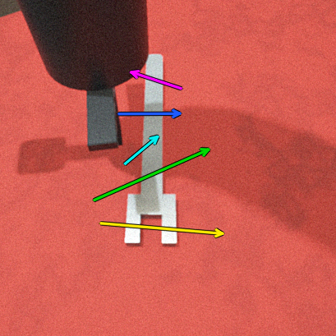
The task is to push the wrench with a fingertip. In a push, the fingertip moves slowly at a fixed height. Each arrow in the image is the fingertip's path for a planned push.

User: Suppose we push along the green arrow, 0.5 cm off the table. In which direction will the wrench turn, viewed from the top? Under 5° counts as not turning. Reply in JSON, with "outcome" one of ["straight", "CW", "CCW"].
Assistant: {"outcome": "CCW"}
